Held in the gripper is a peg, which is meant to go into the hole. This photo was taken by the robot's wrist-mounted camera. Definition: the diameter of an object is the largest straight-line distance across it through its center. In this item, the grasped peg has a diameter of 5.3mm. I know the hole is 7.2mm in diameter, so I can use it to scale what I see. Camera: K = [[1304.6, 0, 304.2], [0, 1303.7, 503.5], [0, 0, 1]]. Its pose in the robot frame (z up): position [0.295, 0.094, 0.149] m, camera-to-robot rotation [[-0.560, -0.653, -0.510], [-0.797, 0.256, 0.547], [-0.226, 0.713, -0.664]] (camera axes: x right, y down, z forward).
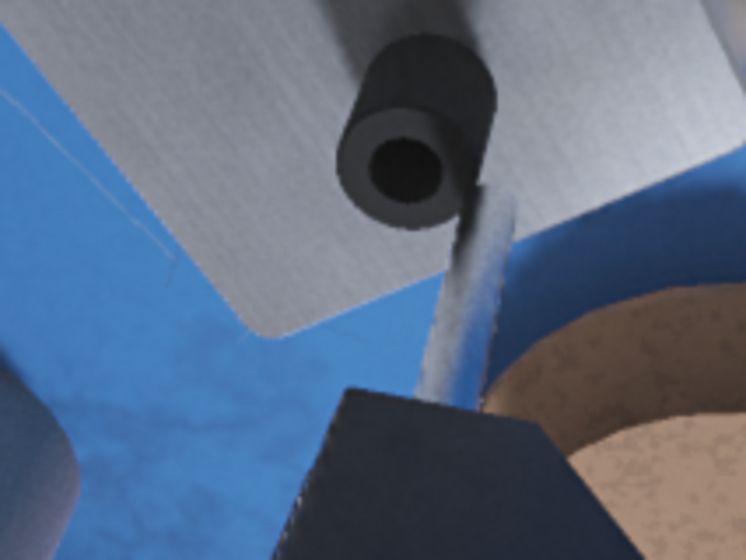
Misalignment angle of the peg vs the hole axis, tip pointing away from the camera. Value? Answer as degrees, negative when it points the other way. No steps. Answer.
-1
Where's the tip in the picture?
(490, 205)
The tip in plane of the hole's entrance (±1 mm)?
Yes
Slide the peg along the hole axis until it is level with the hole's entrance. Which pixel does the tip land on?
(490, 204)
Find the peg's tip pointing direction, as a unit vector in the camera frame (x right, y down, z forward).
[0.22, -0.73, 0.65]
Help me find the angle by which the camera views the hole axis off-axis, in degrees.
33 deg
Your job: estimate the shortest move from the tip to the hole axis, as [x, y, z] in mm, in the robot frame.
[6.8, 5.4, 0.0]
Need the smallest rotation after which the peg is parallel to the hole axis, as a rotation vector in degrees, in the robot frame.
[0, 1, 0]
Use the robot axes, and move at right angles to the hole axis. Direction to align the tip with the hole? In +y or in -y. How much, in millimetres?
+y, 5.4 mm
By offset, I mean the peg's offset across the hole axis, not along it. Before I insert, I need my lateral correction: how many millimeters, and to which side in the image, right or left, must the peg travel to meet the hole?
8.6 mm, left
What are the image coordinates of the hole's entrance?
(405, 171)
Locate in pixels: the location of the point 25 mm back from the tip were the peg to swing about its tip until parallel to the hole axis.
(450, 376)
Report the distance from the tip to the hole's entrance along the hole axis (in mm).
0.2 mm
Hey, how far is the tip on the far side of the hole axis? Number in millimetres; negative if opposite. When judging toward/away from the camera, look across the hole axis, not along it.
1.1
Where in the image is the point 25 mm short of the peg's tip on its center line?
(451, 380)
